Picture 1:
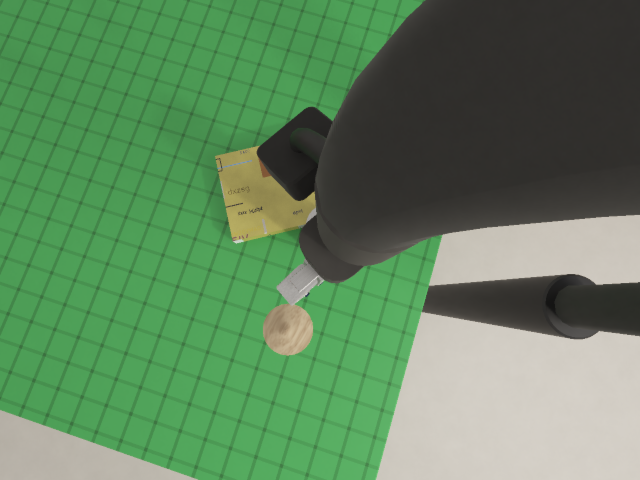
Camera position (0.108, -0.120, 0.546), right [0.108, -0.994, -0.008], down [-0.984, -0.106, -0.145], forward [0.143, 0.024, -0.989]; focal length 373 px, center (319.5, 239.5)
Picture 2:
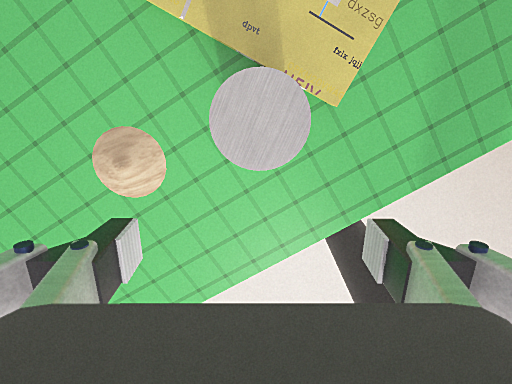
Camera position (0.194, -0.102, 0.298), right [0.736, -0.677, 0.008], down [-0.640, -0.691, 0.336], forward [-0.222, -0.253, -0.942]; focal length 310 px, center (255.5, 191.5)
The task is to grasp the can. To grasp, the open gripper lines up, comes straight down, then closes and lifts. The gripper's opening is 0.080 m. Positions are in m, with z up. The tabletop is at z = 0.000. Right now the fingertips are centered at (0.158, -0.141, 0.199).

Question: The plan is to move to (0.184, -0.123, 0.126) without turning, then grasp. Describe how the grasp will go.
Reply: It's held firmly, and lifts cleanly.

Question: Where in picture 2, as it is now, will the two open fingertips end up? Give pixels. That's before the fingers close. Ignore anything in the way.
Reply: (192, 123) and (338, 124)

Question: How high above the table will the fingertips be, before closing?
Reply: 0.126 m

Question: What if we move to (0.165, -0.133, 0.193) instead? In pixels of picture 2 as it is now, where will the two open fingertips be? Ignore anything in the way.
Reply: (141, 205) and (361, 205)

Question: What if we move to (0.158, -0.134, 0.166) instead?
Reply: (154, 193) and (330, 193)
